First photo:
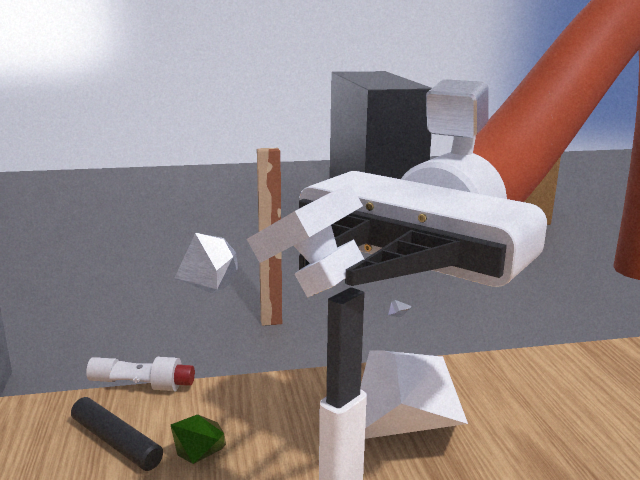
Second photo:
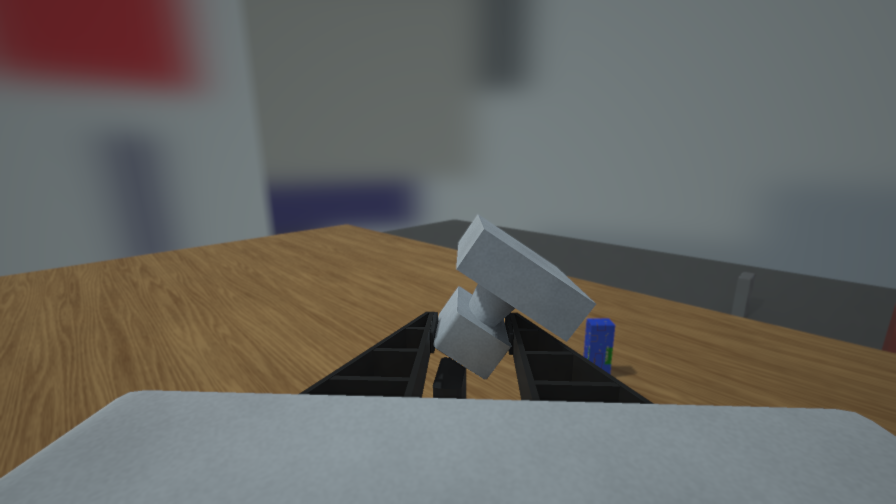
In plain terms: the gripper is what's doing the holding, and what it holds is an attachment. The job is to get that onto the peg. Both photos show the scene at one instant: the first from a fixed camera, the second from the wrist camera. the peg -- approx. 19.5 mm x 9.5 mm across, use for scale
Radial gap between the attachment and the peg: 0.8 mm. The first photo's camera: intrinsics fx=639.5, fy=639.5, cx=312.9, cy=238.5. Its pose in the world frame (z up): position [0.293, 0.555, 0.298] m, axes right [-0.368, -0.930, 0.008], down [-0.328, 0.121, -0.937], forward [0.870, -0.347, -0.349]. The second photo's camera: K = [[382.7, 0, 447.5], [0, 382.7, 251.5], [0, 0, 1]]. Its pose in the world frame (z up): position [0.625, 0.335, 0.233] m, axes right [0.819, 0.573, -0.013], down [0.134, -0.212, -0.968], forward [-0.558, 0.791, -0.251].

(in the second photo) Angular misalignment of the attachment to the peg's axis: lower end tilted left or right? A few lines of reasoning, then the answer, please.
Lower end at (460, 344)
30 mm back along its center line: (510, 274)
If it were straight, that would be at (459, 261)
The difference has a component of 50.9 px right
At about 3.02 px/mm, that's 50.9 / 3.02 = 16.9 mm
Its upper end leans asin(16.9 / 30) = 34° that way, so its lower end points left
Answer: Left
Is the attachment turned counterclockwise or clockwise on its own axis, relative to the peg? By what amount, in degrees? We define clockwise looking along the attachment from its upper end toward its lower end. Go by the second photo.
Counterclockwise, 5°
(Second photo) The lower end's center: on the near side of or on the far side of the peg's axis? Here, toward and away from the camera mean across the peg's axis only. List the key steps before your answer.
The second photo: lower end at (460, 344), peg at (450, 372)
The first photo: lower end at (337, 280), peg at (346, 295)
Let g be the gap along the axis, d the offset away from the second photo's camera, and s the offset to the right in the second photo
s ≈ 3.5 mm
In the second photo it looks 9.3 mm out along the axis: 0.85 g + 0.53 d - 0.01 s = 9.3
In the first photo it looks 7.5 mm out along the axis: 0.9 g - 0.37 d + 0.22 s = 7.5
Solving: g = 8.9 mm, d = 3.4 mm
Answer: Far side
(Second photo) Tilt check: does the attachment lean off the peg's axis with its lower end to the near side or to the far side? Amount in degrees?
Near side, 3°
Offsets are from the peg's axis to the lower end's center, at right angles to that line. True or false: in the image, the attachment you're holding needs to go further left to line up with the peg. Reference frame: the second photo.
True
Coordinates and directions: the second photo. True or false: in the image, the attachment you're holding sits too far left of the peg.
False
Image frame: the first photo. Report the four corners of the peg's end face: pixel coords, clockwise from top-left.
(326, 299), (351, 286), (365, 292), (341, 304)
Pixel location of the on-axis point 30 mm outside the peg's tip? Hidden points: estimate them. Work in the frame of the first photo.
(348, 239)
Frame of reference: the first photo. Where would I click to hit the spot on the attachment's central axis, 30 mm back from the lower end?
(308, 227)
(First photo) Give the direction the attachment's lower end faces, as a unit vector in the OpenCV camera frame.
[0.48, 0.88, 0.03]
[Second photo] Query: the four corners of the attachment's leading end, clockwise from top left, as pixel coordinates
(438, 313), (482, 341), (486, 381), (432, 347)
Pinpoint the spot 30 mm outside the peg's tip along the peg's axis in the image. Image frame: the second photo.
(449, 290)
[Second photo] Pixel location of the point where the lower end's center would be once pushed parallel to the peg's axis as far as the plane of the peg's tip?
(460, 366)
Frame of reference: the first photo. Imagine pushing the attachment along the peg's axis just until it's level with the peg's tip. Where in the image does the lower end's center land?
(337, 296)
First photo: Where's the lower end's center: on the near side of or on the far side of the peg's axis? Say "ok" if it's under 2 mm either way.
ok
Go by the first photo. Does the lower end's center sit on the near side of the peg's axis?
Yes
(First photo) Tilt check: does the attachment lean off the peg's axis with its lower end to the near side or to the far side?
Near side
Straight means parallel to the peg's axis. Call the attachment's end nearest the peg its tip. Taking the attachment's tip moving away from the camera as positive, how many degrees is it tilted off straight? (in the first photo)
-17°
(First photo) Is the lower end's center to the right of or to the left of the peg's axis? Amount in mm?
Left, 4.7 mm
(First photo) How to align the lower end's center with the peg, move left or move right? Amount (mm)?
Right, 4.7 mm
